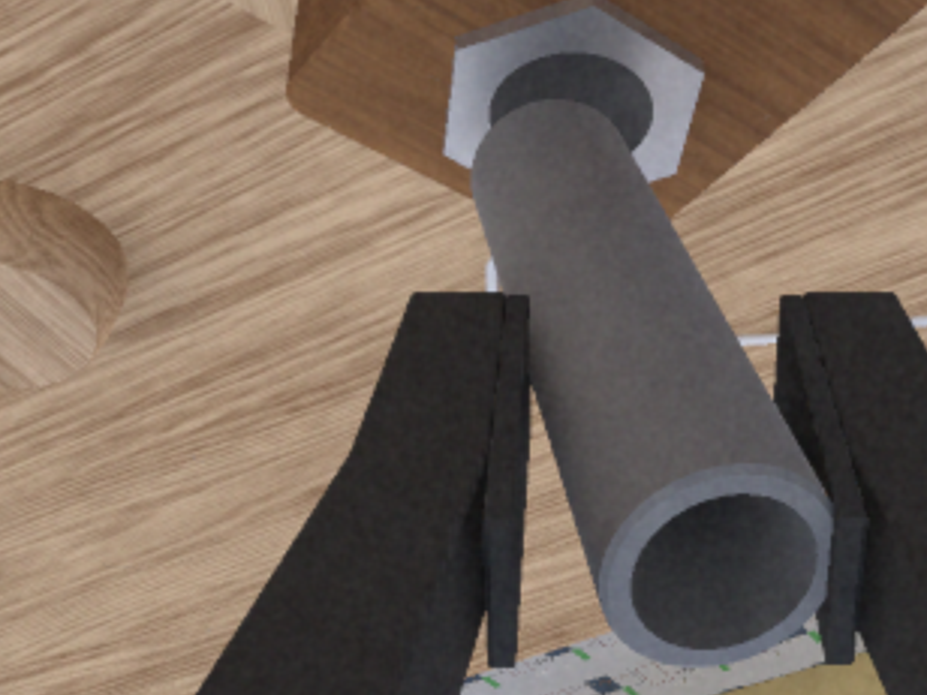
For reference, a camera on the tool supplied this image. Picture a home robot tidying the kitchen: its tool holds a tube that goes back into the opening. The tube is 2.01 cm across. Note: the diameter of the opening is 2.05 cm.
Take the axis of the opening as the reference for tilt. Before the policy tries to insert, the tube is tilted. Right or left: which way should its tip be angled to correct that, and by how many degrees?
Right, 9 degrees
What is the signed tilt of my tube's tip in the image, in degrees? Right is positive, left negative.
-9°
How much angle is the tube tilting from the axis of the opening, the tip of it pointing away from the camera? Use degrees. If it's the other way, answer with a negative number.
21
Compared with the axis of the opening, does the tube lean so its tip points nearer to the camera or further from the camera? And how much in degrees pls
21° further
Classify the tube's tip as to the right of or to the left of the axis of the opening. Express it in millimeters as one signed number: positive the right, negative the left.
-3
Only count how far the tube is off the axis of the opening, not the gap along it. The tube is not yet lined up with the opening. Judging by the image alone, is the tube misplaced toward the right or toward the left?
Toward the left
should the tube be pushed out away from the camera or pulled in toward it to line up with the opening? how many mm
pulled in toward the camera, 5 mm
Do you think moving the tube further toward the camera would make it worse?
No
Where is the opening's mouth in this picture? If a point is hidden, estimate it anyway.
[571, 115]
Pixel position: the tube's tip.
[550, 175]
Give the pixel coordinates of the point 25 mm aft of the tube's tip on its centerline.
[590, 266]
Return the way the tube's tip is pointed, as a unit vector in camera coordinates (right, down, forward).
[-0.22, -0.45, 0.87]
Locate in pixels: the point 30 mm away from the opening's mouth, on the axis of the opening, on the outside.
[581, 300]
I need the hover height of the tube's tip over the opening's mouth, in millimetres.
5
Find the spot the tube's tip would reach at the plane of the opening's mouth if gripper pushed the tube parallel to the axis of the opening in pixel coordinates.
[549, 147]
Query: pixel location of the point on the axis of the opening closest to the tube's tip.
[573, 143]
